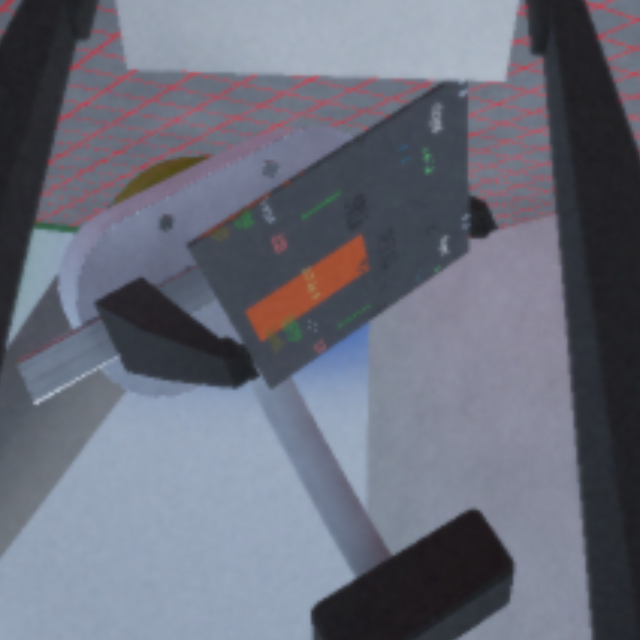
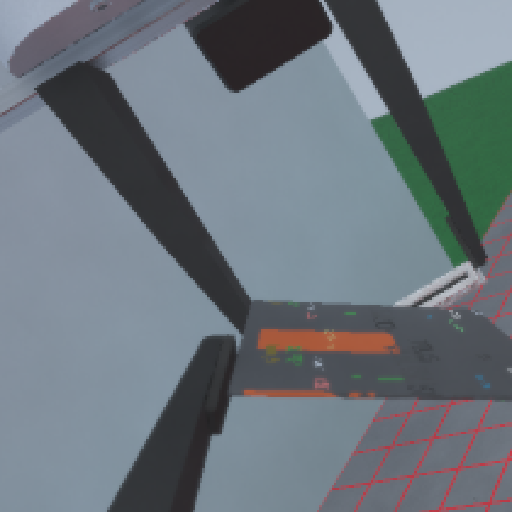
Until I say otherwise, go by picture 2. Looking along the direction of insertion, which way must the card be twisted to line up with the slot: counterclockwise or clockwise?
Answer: counterclockwise

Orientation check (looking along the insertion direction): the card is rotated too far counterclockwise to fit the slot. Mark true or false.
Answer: False

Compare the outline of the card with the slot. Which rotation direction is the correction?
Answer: Counterclockwise

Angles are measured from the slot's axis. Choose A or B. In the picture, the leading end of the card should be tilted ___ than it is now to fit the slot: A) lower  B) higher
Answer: A

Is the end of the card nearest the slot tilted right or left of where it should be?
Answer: left

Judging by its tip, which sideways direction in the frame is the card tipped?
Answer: Left

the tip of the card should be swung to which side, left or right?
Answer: right

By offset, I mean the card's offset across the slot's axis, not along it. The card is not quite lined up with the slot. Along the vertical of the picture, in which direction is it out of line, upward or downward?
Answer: Upward
